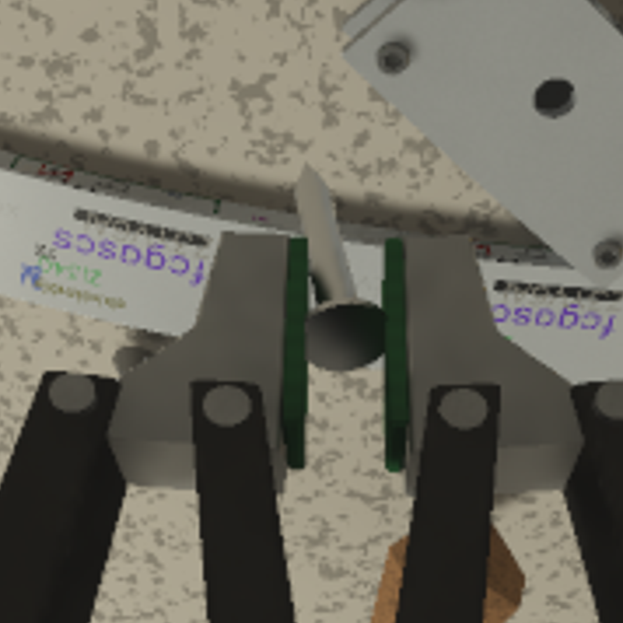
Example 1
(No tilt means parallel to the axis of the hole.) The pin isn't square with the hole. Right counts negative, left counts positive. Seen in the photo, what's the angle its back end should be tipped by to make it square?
7°
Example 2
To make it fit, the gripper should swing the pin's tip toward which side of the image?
Right
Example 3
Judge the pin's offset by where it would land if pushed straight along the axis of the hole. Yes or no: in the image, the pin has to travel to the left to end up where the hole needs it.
No
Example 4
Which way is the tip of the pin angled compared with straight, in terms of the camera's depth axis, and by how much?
Toward the camera, 7°
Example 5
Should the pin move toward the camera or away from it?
away
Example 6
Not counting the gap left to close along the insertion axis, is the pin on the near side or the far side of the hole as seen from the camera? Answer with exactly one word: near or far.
near
